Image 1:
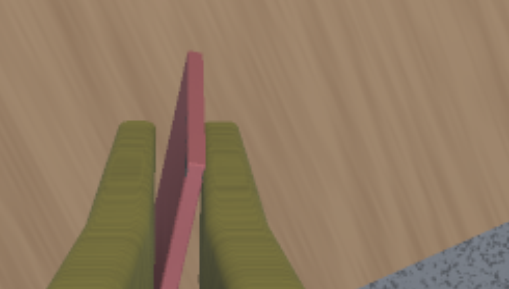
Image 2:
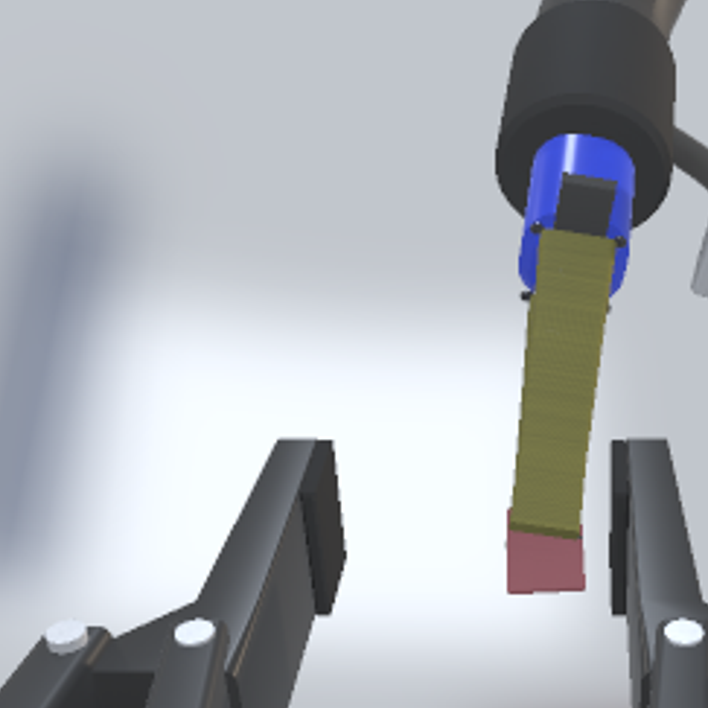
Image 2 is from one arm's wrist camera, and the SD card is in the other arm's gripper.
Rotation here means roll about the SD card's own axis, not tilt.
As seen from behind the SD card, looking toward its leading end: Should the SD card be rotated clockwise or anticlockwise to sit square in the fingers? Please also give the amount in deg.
10.4° anticlockwise
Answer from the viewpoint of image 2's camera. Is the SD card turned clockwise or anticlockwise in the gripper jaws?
Anticlockwise
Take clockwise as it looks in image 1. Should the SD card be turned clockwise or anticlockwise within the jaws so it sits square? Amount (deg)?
10.4° anticlockwise
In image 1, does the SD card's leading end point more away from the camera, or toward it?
Away
